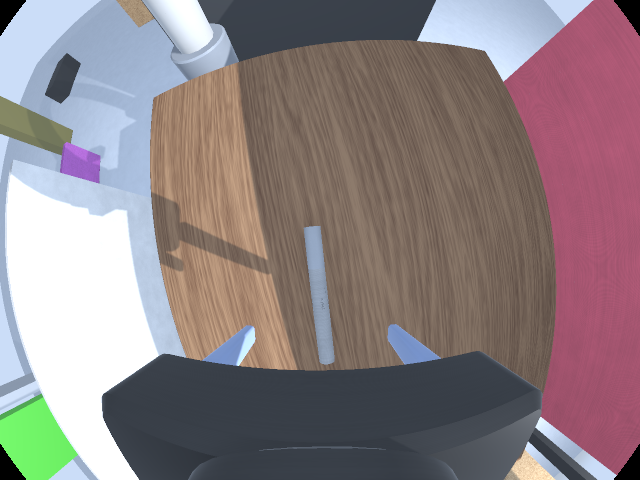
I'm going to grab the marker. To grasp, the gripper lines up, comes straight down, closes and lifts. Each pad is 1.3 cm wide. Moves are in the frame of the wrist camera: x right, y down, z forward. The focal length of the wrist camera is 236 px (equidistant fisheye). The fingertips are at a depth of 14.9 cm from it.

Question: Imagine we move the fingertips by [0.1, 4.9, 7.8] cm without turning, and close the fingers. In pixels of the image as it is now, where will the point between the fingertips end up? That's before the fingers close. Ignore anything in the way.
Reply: [321, 349]

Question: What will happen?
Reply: It's held firmly, and lifts cleanly.

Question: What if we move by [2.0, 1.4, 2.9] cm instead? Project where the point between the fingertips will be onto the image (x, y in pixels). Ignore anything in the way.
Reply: [346, 336]

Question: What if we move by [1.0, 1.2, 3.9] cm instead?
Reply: [332, 330]
